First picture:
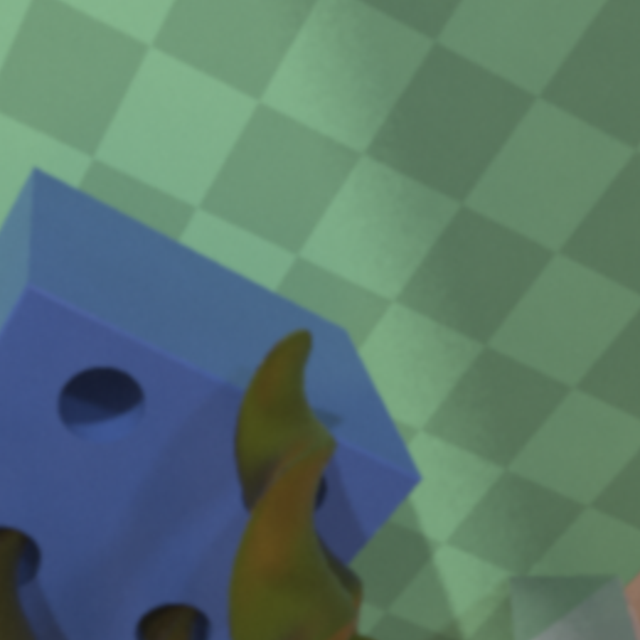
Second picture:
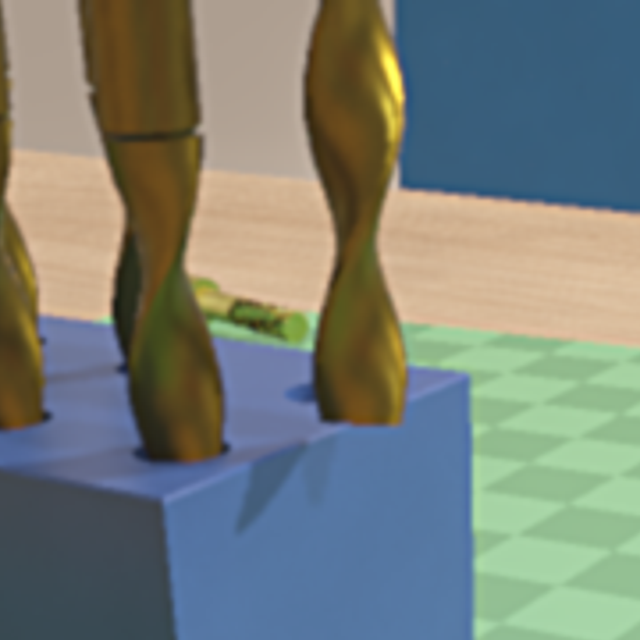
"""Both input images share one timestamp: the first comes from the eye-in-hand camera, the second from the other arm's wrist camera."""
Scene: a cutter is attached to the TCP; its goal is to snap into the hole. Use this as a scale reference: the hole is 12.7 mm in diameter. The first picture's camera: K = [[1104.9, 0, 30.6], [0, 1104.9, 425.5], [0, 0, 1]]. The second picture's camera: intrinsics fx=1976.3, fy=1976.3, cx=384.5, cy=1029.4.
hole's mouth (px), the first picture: (101, 405)
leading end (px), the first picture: (282, 364)
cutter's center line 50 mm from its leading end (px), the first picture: (290, 594)
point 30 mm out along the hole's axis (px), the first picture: (110, 528)
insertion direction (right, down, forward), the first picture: [0.02, -0.51, 0.86]
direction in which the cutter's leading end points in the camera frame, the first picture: [0.18, -0.51, 0.84]
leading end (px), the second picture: (360, 423)
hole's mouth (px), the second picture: (329, 392)
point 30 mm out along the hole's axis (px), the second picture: (316, 159)
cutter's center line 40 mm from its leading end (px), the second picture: (352, 75)
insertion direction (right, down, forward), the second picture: [0.04, 0.84, 0.53]
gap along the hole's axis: 2.5 mm
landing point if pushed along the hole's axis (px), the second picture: (361, 442)
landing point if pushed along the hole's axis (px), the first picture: (279, 356)
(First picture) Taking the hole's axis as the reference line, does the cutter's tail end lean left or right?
left
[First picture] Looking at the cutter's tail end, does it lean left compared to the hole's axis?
yes
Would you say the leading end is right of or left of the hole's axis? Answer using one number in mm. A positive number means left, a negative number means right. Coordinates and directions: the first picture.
-25.9
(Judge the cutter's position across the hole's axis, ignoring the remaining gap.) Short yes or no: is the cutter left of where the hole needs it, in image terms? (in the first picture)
No
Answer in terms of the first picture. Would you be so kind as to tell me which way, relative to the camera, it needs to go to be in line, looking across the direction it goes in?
Away from the camera
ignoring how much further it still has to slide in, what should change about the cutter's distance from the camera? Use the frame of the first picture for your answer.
make it farther
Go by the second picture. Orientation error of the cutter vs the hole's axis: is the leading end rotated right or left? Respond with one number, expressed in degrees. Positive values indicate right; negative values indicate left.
-1
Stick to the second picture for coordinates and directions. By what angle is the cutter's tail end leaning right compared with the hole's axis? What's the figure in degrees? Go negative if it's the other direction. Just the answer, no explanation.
+1
